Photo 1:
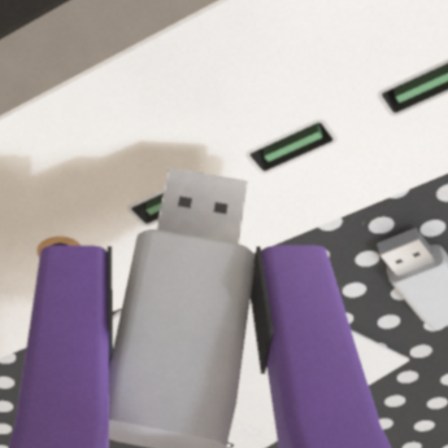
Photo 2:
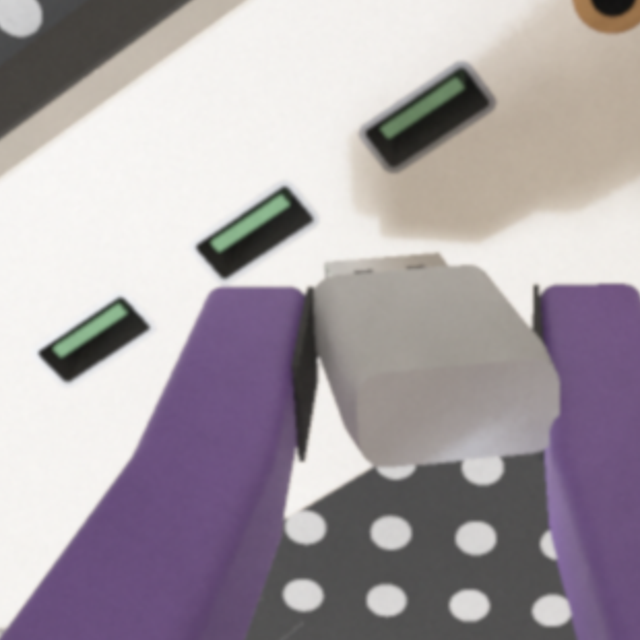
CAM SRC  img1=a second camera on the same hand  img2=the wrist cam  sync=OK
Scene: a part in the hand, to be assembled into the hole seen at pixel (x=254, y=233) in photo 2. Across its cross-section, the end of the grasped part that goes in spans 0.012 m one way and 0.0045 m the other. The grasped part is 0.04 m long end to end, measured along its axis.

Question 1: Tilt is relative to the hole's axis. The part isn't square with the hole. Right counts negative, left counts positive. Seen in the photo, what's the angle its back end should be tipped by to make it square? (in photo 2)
9°
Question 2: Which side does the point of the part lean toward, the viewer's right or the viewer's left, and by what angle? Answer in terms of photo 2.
The viewer's left, 9°
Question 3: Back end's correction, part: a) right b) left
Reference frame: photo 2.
b
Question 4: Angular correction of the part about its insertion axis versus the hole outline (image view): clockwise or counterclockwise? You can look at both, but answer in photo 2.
counterclockwise
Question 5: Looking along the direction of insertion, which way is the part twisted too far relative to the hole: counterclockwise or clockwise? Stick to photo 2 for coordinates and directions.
clockwise
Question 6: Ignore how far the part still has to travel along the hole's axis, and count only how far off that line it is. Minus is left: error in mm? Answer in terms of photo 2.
14 mm
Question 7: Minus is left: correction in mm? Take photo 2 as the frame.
-14 mm
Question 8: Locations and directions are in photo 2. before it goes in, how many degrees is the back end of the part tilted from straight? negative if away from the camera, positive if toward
+14°
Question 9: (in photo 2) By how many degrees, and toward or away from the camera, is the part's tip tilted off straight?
14 degrees, away from the camera.
